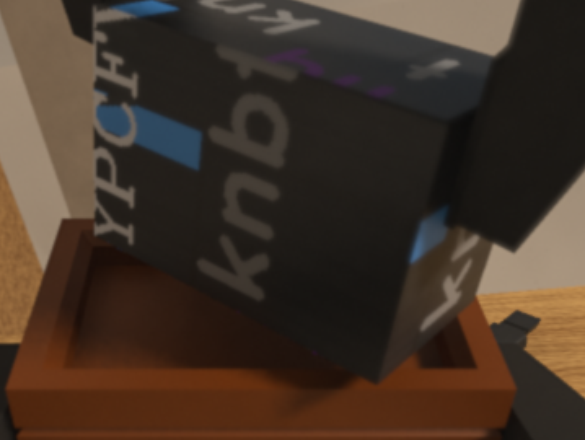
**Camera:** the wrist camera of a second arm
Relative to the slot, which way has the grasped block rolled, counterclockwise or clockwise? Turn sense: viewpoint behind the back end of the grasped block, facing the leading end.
Clockwise
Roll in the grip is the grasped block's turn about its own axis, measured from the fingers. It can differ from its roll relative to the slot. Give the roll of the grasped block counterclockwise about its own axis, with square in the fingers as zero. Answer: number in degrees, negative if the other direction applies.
-1
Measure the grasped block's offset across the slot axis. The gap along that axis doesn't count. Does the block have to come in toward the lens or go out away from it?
out
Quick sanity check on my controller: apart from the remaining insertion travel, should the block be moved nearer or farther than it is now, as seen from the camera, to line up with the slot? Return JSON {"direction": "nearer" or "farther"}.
{"direction": "farther"}
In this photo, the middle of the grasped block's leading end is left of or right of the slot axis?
Right
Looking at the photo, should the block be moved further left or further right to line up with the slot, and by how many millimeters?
Further left, 3.4 mm
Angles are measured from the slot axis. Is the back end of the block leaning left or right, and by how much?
Right, 5°
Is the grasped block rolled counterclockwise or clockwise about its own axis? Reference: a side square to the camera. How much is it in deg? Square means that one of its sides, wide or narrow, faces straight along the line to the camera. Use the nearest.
Clockwise, 32 degrees
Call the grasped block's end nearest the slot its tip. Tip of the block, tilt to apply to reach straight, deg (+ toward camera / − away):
-3°
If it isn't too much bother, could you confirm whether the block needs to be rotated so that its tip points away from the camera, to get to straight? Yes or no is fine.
Yes
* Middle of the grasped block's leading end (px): x=279, y=269
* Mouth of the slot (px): x=256, y=291
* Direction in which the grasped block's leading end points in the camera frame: [-0.10, 0.80, 0.60]
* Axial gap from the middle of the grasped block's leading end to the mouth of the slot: 5.1 mm
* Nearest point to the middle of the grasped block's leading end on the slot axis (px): x=256, y=262
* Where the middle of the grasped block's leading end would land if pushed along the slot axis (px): x=278, y=298
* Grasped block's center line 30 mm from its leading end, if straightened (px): x=290, y=58
